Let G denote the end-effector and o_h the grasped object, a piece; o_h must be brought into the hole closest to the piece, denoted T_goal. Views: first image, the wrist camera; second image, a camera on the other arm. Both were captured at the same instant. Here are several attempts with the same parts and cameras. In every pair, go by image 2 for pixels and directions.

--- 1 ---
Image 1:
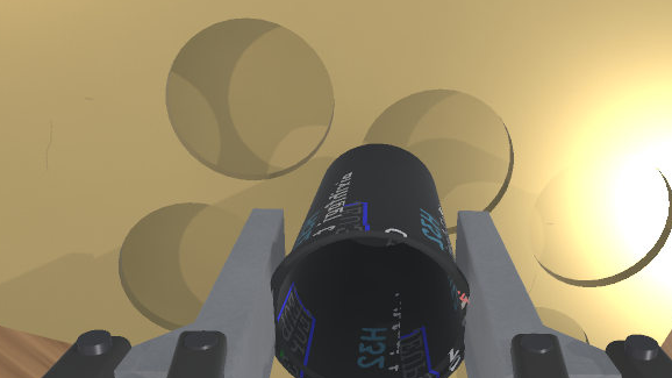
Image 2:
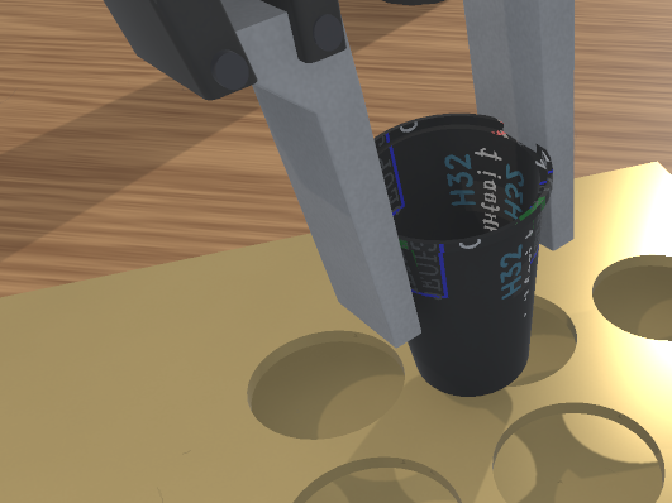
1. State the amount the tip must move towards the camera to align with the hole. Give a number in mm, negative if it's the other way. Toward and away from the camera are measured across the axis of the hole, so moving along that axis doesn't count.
-14.1
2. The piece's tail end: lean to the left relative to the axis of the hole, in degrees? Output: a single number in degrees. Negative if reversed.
+2
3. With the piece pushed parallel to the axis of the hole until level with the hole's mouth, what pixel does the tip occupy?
(473, 371)
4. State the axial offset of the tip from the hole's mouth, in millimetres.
7.1

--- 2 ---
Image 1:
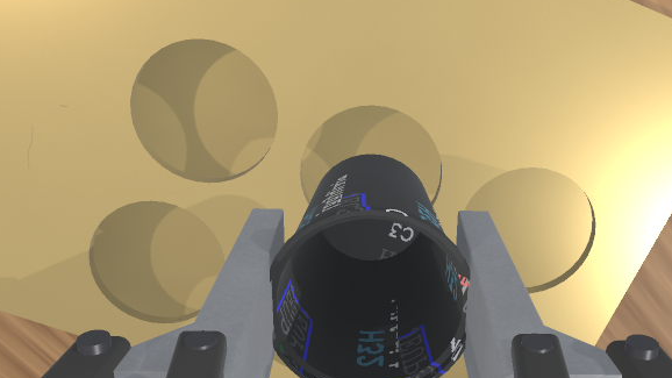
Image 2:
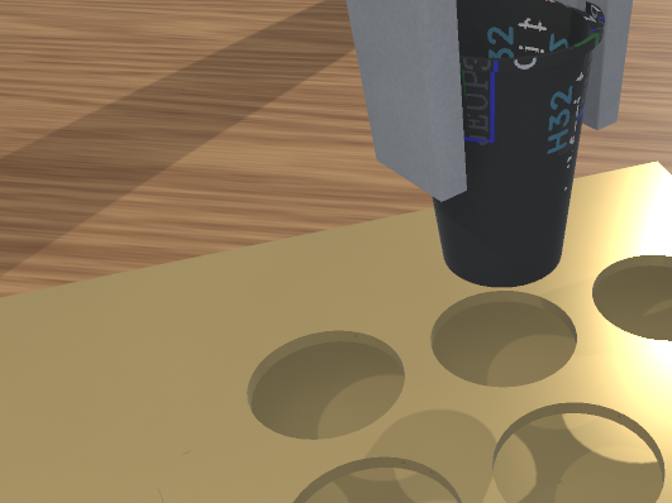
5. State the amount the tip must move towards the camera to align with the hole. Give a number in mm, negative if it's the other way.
0.0
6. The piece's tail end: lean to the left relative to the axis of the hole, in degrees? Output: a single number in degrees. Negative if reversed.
0
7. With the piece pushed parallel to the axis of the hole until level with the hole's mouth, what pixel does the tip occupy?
(503, 335)
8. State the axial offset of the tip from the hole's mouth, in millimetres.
27.6
